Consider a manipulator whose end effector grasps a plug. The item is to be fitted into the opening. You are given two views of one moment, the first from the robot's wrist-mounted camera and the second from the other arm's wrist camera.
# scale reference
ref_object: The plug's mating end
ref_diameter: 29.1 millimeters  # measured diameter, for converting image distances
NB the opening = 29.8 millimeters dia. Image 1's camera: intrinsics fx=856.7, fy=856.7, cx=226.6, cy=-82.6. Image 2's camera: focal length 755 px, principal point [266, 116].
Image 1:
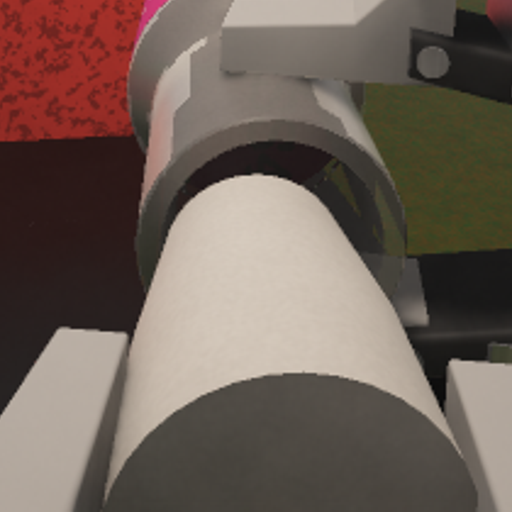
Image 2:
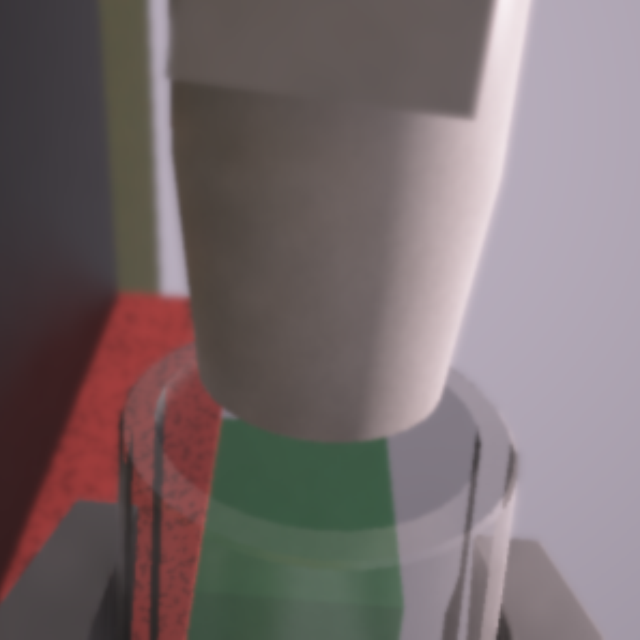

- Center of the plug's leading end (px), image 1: [253, 259]
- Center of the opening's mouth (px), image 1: [272, 247]
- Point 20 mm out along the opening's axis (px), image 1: [288, 344]
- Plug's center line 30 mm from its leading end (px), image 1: [276, 434]
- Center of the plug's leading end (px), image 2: [318, 366]
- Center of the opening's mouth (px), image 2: [315, 413]
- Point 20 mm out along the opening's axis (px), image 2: [330, 208]
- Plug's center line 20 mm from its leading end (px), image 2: [332, 165]
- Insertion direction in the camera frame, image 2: [-0.05, 0.98, 0.20]
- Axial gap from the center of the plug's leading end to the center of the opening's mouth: 3.2 mm
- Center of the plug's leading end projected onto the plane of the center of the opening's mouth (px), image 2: [316, 396]
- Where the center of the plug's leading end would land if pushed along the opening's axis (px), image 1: [252, 246]
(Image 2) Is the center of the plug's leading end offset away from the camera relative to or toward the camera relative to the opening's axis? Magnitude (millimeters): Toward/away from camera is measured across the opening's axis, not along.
Away, 2.7 mm
